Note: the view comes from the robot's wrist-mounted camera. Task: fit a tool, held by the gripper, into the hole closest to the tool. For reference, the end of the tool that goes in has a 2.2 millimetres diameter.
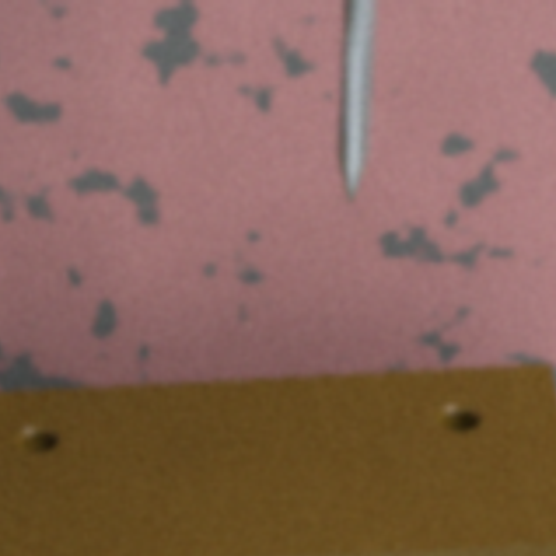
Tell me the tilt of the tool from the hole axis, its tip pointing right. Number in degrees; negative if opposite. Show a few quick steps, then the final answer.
Tip at (350, 201)
10 mm back along its center line: (358, 49)
If it were straight, that would be at (358, 49)
The difference has a component of 0.2 px right
At about 15.87 px/mm, that's 0.2 / 15.87 = 0.0 mm
Its rear end leans asin(0.0 / 10) = 0° that way
Answer: 0
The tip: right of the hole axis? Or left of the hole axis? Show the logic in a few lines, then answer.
Tip at (350, 201), hole at (459, 418)
Gap along the axis ≈ 19.6 mm
Pushed straight in, it lands at (339, 451)
Its miss has a component of 117.9 px left
Scale that way ≈ 13.26 px/mm
Offset = 117.9 / 13.26 = 8.9 mm
Answer: Left
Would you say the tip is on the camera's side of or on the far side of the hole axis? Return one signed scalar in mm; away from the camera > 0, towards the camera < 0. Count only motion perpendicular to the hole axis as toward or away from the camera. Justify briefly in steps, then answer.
Tip at (350, 201), hole at (459, 418)
Gap along the axis ≈ 19.6 mm
Pushed straight in, it lands at (339, 451)
Its miss has a component of 37.6 px towards the camera
Scale that way ≈ 7.82 px/mm
Offset = 37.6 / 7.82 = 4.8 mm
Answer: -4.8
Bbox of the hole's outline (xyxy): [440, 407, 478, 429]
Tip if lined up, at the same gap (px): (485, 168)
